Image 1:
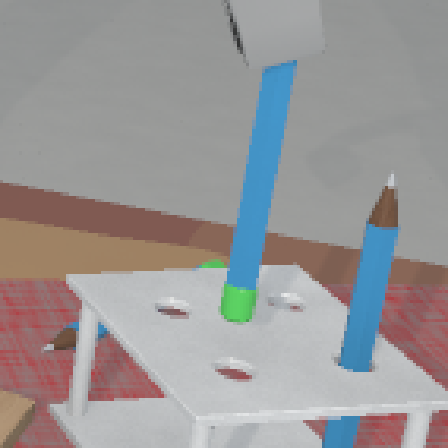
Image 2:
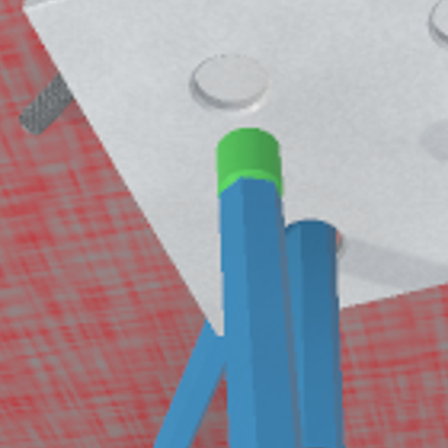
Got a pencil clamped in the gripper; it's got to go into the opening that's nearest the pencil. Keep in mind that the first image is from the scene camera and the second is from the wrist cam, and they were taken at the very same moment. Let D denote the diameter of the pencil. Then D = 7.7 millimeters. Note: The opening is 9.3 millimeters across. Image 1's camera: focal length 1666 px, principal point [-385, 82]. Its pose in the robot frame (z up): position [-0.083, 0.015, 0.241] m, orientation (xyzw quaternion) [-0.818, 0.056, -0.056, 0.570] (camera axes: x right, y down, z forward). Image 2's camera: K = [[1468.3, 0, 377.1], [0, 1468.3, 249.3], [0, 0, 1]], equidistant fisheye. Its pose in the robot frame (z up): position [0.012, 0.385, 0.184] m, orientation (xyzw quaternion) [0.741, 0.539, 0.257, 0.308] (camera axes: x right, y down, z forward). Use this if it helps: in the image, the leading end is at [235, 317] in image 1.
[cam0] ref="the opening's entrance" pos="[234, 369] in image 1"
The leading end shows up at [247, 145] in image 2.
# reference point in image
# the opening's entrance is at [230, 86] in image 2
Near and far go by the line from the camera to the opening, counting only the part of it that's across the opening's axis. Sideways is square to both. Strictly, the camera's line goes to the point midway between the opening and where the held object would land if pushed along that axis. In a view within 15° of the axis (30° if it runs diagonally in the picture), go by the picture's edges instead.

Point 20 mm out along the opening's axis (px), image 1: [247, 294]
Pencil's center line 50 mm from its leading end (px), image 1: [270, 120]
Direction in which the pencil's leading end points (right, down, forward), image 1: [-0.05, 0.95, 0.30]
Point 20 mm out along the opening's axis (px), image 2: [226, 197]
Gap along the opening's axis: 12.4 mm
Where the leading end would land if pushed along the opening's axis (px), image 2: [249, 78]
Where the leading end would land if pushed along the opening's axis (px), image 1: [227, 363]

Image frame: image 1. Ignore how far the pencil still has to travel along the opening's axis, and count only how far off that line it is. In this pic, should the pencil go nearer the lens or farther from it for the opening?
Nearer

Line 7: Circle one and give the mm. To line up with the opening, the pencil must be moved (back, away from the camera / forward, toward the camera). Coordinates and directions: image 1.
Forward, toward the camera, 2.0 mm

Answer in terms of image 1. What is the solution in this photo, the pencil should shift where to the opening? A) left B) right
B

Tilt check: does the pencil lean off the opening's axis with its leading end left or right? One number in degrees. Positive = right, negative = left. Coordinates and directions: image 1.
0

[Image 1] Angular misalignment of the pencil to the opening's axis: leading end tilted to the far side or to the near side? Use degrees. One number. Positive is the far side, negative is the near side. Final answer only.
-3

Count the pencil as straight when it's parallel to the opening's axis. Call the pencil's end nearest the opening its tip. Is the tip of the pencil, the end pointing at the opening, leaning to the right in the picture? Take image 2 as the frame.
No

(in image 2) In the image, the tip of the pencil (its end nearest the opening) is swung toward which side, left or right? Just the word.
left
